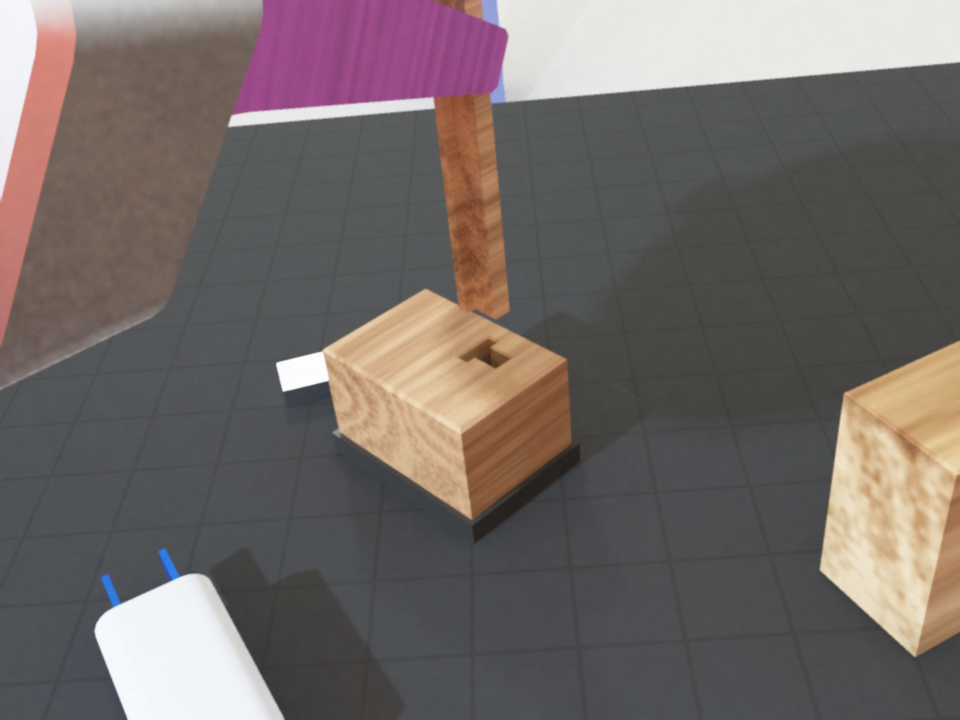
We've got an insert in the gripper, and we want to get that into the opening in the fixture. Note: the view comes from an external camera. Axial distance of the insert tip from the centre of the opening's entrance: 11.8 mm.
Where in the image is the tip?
(488, 308)

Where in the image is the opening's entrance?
(488, 354)

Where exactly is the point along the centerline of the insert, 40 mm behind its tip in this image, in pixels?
(471, 145)

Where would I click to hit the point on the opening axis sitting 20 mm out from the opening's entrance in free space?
(480, 280)

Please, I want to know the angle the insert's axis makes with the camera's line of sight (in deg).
56 degrees

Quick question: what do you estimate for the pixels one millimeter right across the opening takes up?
4.3

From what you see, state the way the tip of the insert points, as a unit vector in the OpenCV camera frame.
[0.09, 0.80, 0.59]

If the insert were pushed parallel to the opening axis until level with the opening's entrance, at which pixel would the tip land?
(492, 350)

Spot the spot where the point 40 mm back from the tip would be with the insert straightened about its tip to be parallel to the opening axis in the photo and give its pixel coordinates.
(471, 145)

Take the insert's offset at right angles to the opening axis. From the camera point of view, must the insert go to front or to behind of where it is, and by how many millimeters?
To front, 1.1 mm

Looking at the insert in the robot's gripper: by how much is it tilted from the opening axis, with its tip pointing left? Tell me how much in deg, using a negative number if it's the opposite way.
0

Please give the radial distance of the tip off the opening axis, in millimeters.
1.6 mm
